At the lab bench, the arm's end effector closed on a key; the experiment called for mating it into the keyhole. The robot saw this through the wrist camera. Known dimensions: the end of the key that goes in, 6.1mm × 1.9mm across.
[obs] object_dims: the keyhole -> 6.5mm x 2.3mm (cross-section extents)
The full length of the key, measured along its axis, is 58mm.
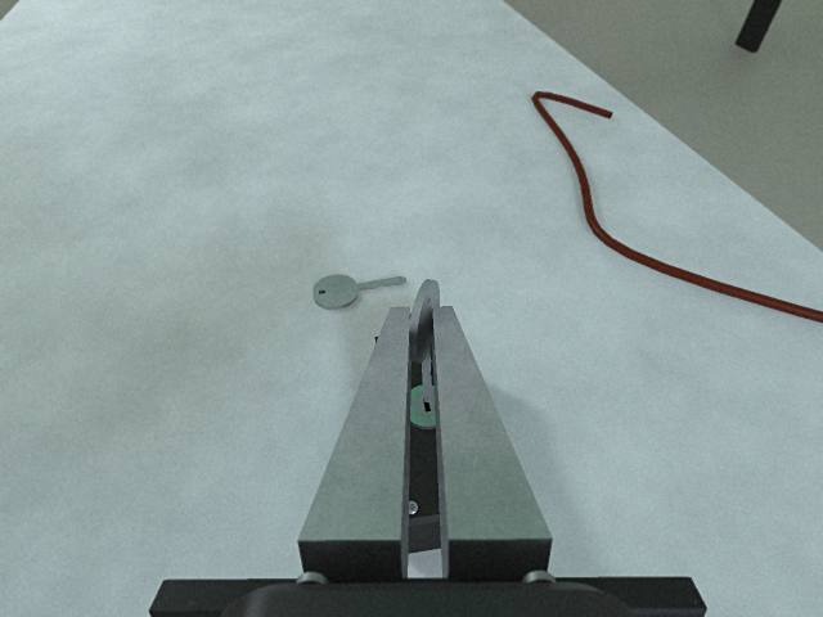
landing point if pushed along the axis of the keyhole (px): (428, 412)
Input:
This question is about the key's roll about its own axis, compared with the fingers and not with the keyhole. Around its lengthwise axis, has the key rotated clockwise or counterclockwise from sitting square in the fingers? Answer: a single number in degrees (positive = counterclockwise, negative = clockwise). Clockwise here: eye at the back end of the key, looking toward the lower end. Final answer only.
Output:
-18
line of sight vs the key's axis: 36 deg
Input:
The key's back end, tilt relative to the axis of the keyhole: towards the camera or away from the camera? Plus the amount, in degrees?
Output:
away, 5 deg
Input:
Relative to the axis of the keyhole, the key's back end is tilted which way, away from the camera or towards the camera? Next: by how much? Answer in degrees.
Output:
away, 5 deg
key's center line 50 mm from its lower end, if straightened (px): (430, 319)
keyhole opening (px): (426, 404)
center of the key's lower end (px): (428, 400)
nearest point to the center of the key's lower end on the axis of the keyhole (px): (427, 392)
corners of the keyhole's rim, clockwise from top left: (422, 398), (428, 397), (430, 411), (425, 412)
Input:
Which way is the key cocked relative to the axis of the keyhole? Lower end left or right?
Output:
right
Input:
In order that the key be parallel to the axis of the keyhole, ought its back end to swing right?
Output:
yes
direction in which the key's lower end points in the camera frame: [0.05, 0.74, 0.67]
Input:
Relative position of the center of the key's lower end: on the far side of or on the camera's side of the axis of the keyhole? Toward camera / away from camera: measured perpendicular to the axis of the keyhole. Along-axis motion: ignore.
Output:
camera's side
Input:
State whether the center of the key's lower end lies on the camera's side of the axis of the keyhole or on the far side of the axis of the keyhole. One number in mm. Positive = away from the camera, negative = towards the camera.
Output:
-3.6
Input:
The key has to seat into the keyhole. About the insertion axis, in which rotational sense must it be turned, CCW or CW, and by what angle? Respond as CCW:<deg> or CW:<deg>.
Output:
CCW:26
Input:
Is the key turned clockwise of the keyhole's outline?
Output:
Yes.
